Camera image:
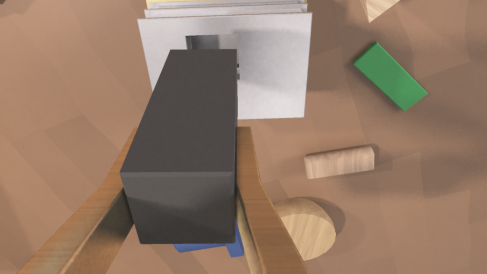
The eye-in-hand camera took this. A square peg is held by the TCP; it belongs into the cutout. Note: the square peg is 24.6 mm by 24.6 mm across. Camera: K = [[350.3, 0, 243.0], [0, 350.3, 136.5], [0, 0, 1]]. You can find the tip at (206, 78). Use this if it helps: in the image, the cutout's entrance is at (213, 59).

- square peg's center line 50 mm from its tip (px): (191, 160)
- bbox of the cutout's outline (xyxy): [184, 33, 239, 83]
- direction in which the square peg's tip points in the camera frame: [0.00, -0.59, 0.80]
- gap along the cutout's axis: 3.78 cm
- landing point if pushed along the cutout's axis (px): (212, 42)
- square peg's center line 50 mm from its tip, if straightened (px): (191, 160)

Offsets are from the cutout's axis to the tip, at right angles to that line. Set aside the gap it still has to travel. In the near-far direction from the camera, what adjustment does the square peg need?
Move it farther from the camera.

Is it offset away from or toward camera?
Toward

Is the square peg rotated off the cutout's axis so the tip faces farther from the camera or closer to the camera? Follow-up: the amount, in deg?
0 deg

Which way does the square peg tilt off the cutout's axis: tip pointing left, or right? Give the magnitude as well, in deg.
0 deg

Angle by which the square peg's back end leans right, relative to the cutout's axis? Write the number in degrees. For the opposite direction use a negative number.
0

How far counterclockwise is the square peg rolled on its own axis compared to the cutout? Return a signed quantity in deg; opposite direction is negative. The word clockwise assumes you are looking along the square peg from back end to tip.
-2

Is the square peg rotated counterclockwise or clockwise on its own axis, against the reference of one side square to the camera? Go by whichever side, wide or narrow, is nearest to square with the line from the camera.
counterclockwise
